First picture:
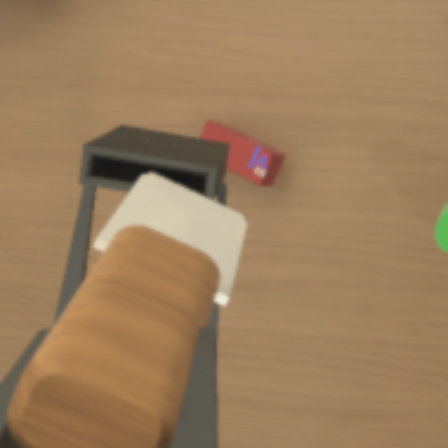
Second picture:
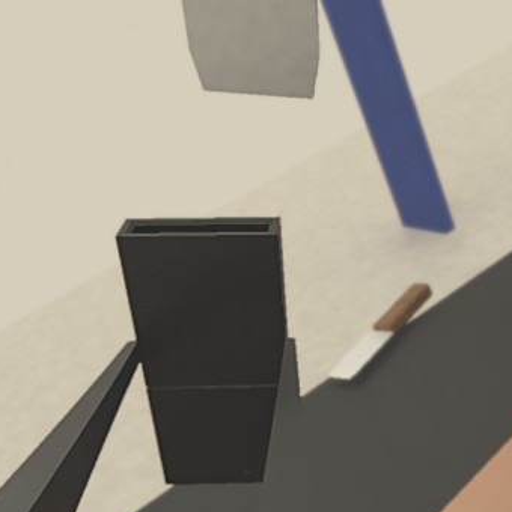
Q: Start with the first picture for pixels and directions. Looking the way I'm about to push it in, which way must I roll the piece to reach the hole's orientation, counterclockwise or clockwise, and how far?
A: Counterclockwise, 15.8°.
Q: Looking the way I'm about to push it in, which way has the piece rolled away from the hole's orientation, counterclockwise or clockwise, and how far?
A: Clockwise, 15.8°.
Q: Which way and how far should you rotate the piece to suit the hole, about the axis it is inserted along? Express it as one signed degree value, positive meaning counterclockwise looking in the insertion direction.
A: +15.8°
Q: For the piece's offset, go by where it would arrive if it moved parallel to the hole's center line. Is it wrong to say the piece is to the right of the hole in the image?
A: No
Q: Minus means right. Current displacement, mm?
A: -15 mm
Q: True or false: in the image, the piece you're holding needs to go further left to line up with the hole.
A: True
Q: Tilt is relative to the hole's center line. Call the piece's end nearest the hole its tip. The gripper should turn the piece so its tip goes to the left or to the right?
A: So the tip goes to the left.
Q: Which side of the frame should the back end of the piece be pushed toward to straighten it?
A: Right
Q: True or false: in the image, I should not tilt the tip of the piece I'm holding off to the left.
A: False
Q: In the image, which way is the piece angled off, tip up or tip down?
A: Tip up
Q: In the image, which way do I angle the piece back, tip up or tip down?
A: Tip down
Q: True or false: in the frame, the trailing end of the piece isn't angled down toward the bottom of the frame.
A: False
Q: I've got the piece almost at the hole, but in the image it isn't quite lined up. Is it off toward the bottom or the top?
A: bottom
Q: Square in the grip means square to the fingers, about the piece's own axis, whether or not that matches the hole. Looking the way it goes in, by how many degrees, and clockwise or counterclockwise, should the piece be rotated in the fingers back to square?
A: It should be rotated 26.2° counterclockwise back to square.
